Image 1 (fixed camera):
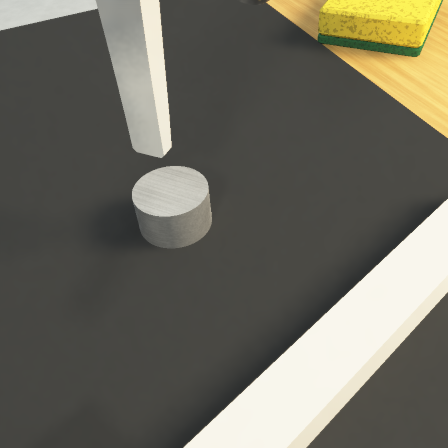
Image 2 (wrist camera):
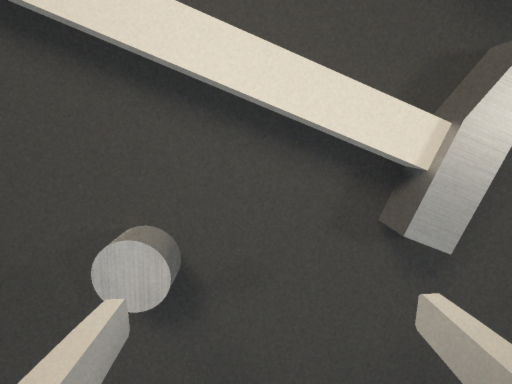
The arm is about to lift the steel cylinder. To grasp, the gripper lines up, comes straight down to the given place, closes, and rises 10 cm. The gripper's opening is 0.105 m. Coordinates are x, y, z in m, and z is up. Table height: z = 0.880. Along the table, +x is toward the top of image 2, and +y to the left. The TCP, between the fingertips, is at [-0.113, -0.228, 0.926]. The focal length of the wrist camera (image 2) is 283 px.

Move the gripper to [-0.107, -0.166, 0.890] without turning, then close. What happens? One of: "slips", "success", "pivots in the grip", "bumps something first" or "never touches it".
success

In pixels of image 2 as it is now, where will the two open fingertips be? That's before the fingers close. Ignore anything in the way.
[26, 258] and [248, 255]
